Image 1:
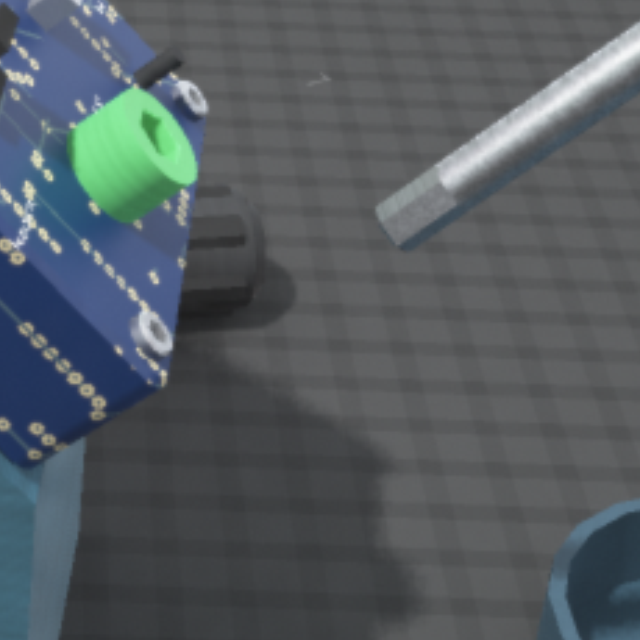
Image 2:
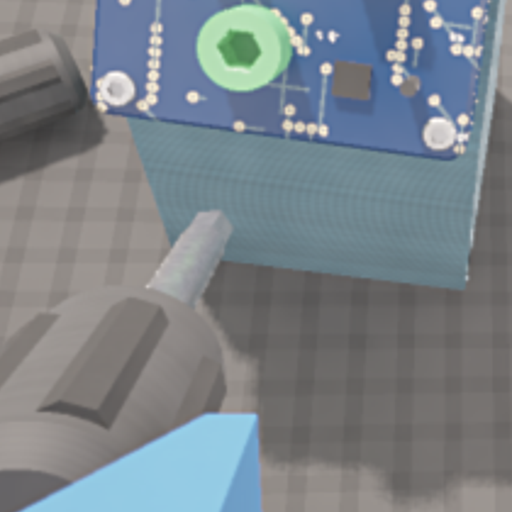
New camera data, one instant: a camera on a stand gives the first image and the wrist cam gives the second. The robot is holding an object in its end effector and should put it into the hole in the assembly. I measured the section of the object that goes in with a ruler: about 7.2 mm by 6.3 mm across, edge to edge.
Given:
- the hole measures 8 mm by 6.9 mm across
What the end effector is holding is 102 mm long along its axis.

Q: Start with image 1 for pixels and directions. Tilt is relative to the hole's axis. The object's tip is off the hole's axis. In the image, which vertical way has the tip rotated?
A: Down

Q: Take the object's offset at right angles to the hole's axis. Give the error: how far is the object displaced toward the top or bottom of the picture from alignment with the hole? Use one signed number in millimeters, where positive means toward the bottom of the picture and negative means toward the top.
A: +26.4 mm

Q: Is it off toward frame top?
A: No

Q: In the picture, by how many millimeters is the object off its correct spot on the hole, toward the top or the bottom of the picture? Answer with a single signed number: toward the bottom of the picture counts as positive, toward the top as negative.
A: +26.4 mm

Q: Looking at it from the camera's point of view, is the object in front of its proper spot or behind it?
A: behind

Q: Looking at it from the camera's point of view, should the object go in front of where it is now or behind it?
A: front

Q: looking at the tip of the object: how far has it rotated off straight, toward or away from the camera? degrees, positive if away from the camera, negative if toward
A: -6°

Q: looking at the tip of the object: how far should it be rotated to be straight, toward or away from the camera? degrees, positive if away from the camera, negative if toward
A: +6°

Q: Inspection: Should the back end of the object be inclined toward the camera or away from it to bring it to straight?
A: The back end should be inclined 6° toward the camera.
